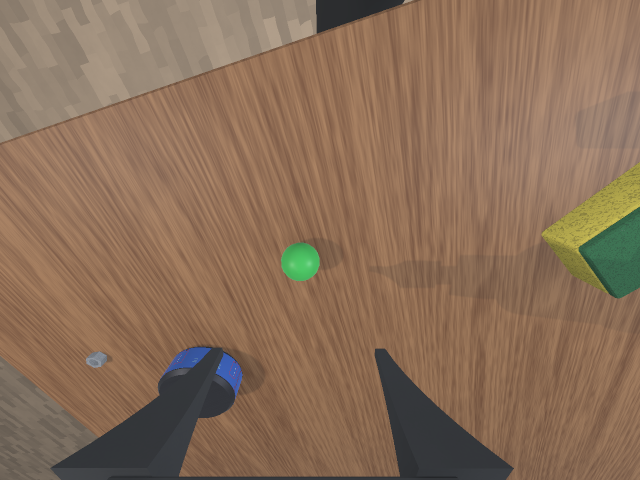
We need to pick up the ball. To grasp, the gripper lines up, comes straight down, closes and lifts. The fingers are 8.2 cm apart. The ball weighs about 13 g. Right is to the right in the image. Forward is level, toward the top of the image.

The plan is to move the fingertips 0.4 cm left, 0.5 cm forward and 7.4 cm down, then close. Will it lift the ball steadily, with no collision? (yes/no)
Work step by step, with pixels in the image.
Open fingertips: [252, 270] and [350, 271]
Their height above the table: 3.2 cm
Way in: clear.
The fingers overlap it by 0.3 cm from their tips.
They meet a corner or a slope.
That's too steep for friction to hold.
Answer: no
